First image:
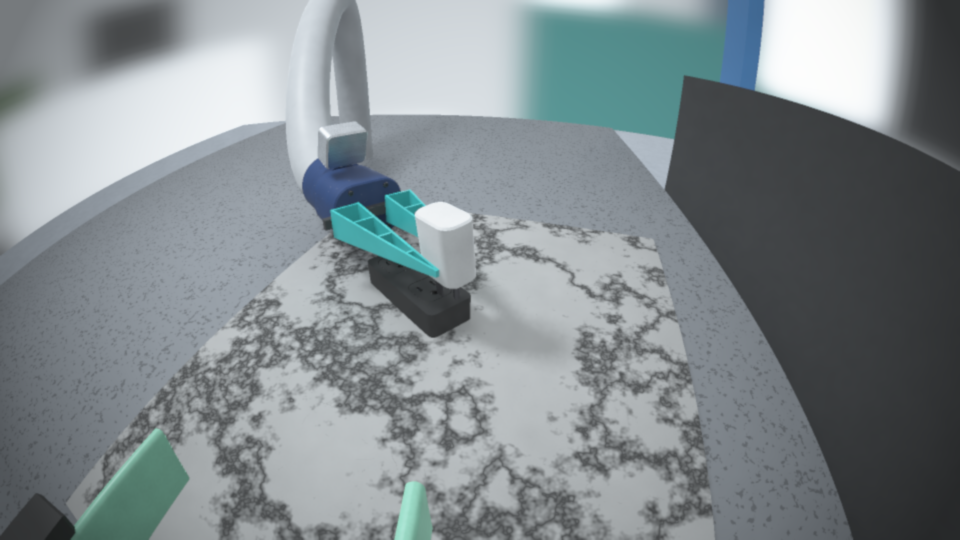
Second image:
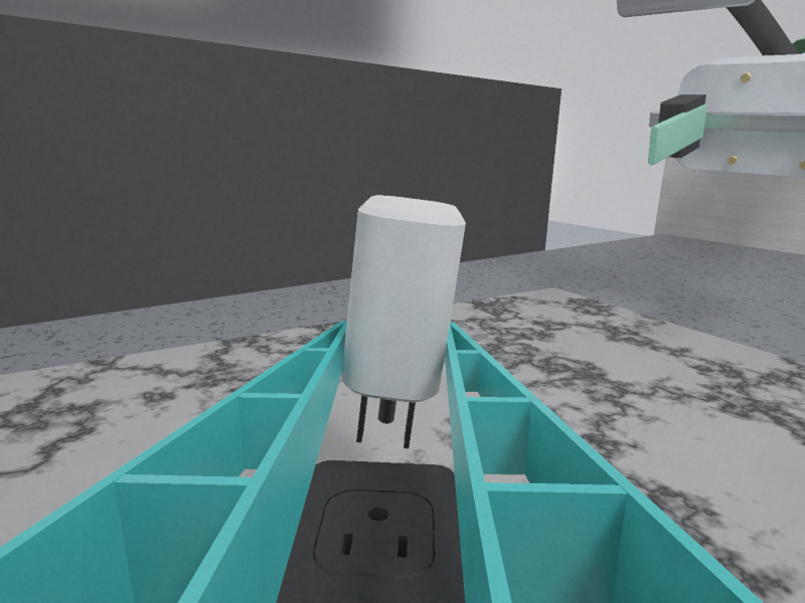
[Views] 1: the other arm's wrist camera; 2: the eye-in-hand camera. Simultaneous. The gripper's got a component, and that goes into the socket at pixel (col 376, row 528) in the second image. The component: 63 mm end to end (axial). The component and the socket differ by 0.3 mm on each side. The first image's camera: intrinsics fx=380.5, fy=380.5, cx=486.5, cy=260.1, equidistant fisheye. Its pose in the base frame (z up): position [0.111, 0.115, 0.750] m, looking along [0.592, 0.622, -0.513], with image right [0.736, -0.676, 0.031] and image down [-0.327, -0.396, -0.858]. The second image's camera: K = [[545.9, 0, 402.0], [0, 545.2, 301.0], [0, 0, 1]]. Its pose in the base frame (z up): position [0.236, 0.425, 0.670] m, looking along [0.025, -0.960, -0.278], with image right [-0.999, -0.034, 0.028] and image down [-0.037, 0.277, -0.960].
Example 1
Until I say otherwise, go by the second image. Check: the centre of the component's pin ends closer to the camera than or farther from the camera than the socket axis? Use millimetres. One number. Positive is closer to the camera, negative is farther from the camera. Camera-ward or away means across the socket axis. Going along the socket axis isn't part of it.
-27
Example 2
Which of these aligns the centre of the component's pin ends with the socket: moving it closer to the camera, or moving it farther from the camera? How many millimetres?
closer, 27 mm
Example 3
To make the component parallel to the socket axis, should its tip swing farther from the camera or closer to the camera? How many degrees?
0°
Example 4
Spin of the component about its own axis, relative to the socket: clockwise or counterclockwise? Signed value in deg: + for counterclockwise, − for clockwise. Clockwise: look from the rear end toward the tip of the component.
0
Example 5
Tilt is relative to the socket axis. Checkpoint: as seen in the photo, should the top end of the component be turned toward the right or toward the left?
left
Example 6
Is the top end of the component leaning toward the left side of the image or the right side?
Right side
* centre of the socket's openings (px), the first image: [430, 288]
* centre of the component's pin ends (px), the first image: [452, 293]
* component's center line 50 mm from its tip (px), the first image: [444, 232]
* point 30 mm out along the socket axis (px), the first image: [428, 254]
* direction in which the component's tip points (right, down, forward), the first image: [0.04, 0.82, 0.57]
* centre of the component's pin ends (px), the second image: [384, 430]
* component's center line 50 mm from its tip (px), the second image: [406, 257]
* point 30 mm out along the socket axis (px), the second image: [378, 414]
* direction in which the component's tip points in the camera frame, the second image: [-0.12, 0.95, 0.28]
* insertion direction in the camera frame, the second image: [-0.03, 0.96, 0.28]
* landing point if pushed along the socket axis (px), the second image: [383, 463]
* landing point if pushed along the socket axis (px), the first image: [452, 305]
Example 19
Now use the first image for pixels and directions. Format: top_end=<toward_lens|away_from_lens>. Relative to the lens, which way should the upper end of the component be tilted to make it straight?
top_end=away_from_lens
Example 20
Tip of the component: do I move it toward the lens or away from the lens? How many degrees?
Toward the lens, 3°
